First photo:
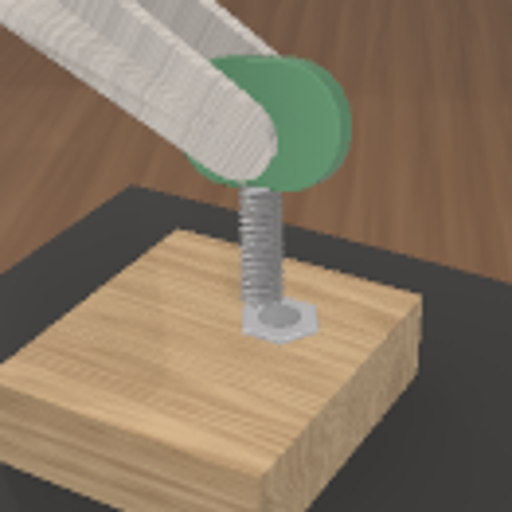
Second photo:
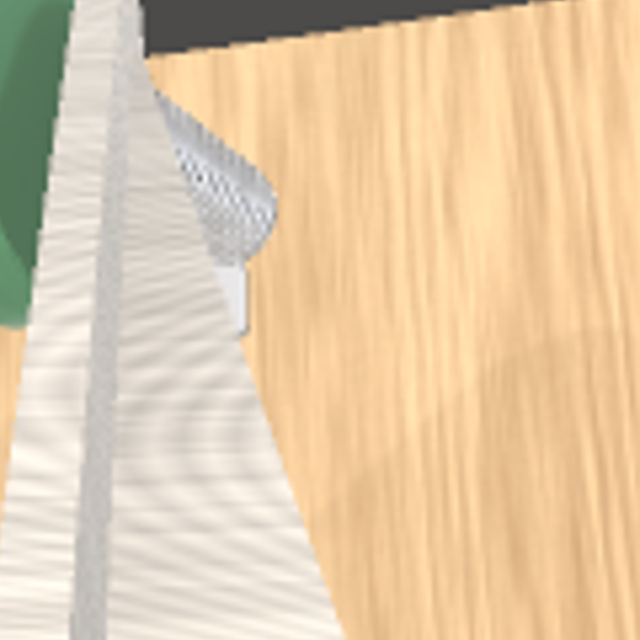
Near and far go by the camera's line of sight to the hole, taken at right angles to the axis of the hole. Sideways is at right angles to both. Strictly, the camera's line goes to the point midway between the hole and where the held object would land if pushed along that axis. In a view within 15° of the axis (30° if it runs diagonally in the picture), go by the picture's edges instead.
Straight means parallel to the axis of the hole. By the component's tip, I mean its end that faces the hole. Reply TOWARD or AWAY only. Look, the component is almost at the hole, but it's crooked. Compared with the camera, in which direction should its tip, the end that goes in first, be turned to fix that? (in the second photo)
TOWARD
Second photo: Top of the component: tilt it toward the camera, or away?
Away
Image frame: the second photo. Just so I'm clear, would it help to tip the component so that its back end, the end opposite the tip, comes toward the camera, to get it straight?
No
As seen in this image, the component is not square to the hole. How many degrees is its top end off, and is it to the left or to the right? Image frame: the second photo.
13 degrees, to the left
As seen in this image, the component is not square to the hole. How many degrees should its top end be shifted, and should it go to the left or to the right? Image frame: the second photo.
13 degrees, to the right
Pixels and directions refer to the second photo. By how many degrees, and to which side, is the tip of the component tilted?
13° to the right
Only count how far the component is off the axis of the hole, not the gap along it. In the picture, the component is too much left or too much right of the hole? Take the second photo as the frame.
Too much right
